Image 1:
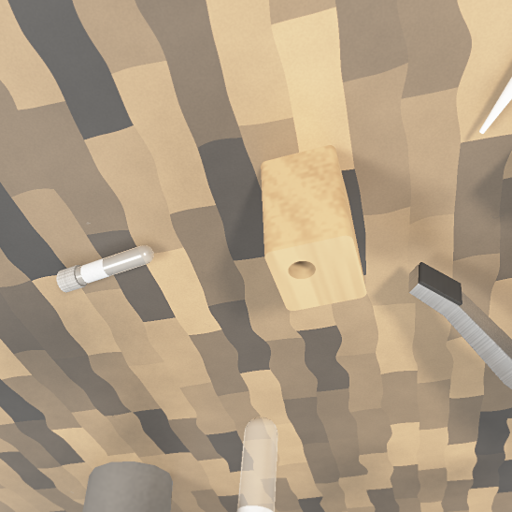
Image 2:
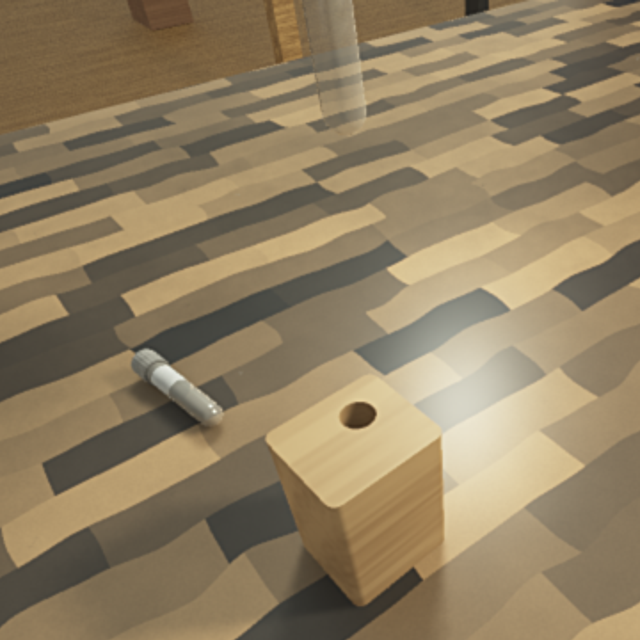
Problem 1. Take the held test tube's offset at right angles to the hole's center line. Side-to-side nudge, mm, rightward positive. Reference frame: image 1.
13.7 mm
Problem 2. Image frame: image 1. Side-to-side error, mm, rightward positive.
-13.7 mm
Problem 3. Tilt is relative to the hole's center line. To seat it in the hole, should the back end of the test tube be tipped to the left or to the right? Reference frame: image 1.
right
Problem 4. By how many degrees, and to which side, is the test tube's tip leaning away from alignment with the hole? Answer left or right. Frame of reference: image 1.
5 degrees, right
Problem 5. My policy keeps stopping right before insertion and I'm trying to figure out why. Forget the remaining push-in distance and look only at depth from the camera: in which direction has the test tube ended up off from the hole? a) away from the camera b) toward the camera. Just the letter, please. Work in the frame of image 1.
b
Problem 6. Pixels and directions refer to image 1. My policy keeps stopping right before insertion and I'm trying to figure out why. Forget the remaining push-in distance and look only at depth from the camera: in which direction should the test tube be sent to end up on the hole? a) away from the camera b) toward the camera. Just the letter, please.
a
